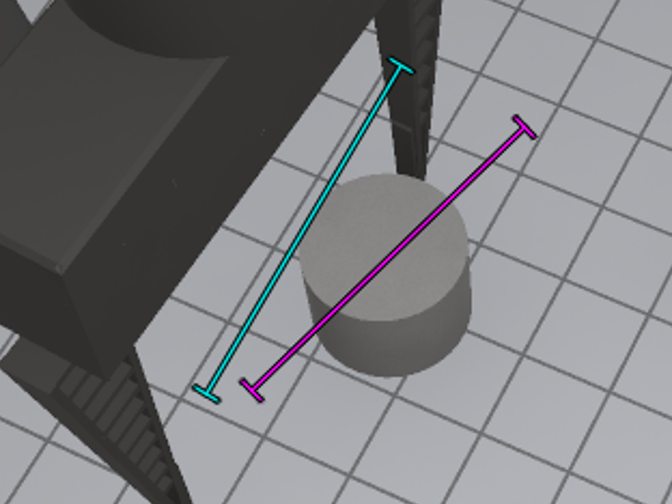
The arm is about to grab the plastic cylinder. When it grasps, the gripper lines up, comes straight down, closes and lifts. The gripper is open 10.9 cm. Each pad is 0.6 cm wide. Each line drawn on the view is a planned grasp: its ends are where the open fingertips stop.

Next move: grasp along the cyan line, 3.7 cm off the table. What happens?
The fingers miss it, and close on air.
